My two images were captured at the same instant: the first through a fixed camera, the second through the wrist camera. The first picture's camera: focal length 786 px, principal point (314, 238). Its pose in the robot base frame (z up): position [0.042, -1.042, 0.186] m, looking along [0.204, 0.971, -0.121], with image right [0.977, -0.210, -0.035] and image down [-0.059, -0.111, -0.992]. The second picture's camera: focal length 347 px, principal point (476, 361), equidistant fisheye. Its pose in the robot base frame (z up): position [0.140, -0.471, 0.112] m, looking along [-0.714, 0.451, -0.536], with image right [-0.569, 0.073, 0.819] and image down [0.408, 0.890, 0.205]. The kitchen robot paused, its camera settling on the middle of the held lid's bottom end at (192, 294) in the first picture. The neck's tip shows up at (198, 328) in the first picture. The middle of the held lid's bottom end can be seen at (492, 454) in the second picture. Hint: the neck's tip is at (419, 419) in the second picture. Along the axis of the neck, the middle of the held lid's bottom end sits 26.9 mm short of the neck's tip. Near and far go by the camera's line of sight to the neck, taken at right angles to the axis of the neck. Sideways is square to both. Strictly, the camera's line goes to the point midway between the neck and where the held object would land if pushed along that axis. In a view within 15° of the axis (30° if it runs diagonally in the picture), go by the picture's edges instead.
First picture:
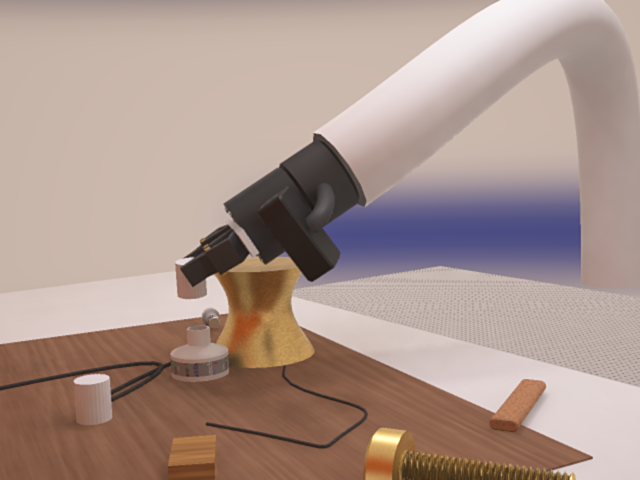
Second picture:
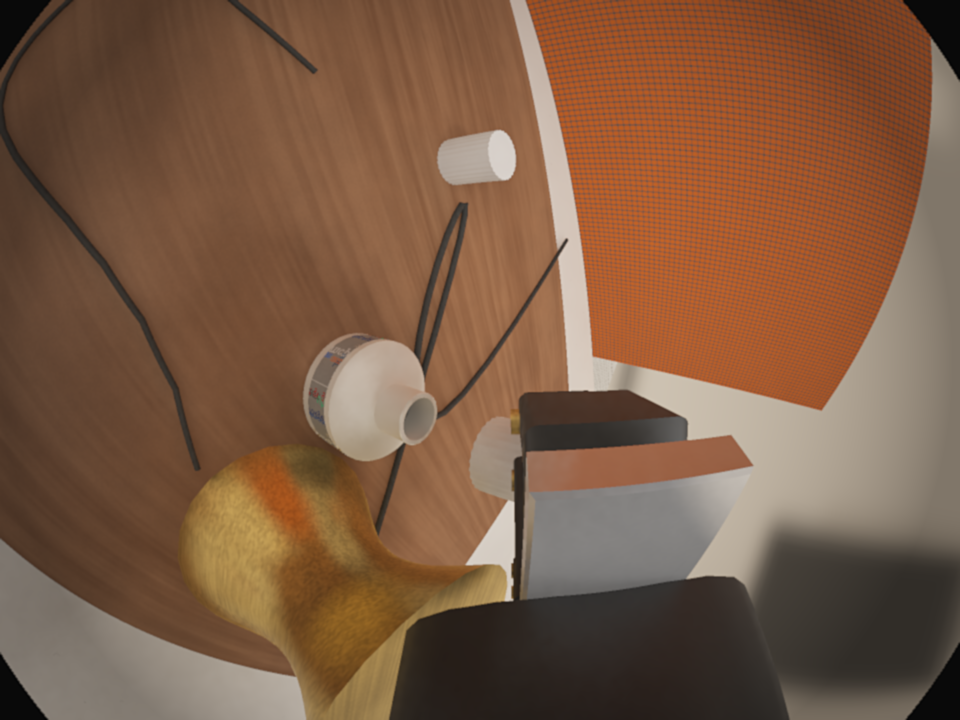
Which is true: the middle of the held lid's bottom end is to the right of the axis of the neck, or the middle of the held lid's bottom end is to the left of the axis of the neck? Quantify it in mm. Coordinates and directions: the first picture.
3 mm left

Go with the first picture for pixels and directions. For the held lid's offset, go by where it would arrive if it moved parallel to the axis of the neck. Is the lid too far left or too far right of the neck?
left

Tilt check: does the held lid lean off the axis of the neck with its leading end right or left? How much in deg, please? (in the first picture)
1° right

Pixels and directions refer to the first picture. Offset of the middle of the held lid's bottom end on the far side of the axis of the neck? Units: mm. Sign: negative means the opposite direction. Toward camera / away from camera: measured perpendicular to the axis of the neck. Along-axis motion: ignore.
6

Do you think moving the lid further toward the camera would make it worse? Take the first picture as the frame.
No

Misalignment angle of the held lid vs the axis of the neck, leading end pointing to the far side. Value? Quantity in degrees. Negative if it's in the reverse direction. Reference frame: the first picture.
6
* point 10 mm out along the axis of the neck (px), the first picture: (197, 316)
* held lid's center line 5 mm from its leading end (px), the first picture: (191, 289)
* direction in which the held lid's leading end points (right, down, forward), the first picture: [0.03, 0.97, 0.23]
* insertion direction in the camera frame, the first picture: [0.03, 0.99, 0.12]
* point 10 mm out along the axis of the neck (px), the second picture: (442, 428)
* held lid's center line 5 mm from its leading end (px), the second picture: (506, 457)
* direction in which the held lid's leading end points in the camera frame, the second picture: [-0.81, -0.10, 0.57]
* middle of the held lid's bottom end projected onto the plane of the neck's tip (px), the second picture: (428, 427)
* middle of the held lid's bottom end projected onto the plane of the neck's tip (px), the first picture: (194, 326)
